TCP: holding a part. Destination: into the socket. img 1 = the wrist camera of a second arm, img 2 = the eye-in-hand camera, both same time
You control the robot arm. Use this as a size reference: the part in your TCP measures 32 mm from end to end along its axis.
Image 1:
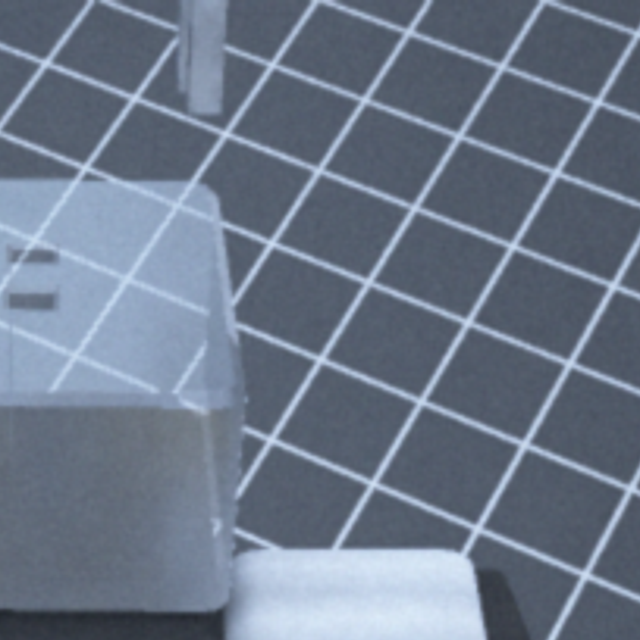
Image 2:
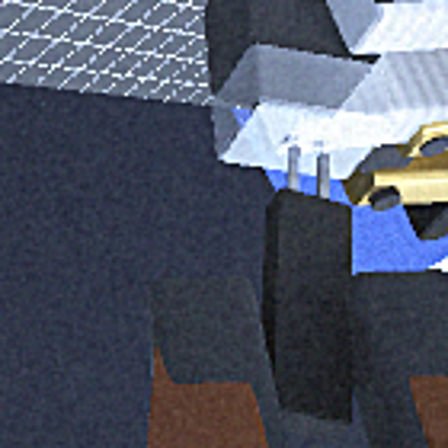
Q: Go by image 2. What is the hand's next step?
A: Swing the part's rear end 8 deg to the right and 4 deg away from the viewer, pivoting on its tip. Twist it 3 deg clockwise, as seen from its rear end. Shift the part 6.0 mm away from the viewer. Then push it straight in.

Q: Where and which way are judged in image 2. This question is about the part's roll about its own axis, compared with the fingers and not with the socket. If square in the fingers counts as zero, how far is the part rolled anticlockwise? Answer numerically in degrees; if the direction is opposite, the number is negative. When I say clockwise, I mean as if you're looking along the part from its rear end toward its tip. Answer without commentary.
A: -17

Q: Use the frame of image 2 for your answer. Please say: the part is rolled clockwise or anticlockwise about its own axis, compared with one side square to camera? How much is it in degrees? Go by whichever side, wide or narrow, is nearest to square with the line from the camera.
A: Unclear from this view: probably between 37 deg clockwise and 1 deg clockwise. A closer look or another angle would help.
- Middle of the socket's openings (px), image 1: (32, 274)
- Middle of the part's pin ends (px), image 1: (197, 99)
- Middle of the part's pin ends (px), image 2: (308, 151)
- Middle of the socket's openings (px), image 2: (304, 142)
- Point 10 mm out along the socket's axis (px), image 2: (315, 218)
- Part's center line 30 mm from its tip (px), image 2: (304, 407)
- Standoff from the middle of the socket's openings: 5.0 mm
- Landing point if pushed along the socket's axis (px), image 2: (303, 113)
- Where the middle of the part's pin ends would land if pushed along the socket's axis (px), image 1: (188, 244)
